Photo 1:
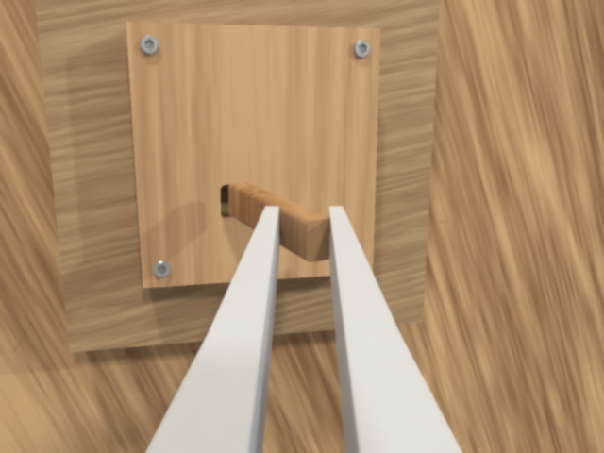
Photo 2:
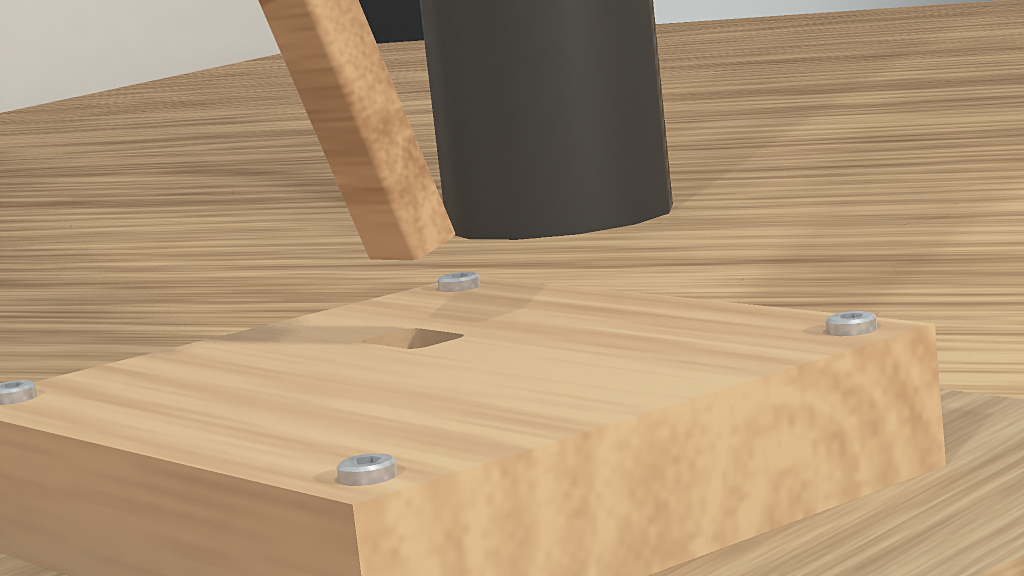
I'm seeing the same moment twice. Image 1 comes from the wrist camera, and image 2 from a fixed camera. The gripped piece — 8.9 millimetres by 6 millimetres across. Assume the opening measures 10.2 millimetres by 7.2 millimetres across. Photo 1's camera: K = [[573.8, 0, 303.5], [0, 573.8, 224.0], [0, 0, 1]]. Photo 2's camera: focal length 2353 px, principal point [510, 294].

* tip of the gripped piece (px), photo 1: [239, 199]
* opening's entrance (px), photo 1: [233, 202]
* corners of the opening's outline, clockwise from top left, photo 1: [220, 184], [245, 184], [246, 219], [221, 220]
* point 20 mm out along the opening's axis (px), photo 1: [241, 217]
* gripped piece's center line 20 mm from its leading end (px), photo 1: [273, 216]
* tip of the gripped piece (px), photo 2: [411, 246]
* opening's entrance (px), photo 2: [412, 338]
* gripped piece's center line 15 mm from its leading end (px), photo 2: [355, 112]
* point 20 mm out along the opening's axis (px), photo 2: [389, 146]
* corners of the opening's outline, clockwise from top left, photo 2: [355, 341], [410, 327], [470, 335], [414, 350]
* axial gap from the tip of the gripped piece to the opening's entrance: 10 mm
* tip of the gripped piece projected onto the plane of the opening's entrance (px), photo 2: [423, 341]
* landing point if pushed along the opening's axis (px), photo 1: [235, 193]
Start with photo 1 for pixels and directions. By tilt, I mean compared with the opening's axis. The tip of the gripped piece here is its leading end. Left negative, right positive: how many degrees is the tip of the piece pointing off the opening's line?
-17°
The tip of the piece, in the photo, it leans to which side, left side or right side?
left
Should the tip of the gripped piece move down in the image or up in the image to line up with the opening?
down
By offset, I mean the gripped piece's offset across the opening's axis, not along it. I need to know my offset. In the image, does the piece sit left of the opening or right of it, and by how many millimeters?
Right of it, 1 mm
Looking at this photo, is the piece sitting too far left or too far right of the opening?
It's sitting too far right.
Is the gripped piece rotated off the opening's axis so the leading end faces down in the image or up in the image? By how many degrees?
3° up
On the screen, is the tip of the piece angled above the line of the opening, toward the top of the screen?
Yes
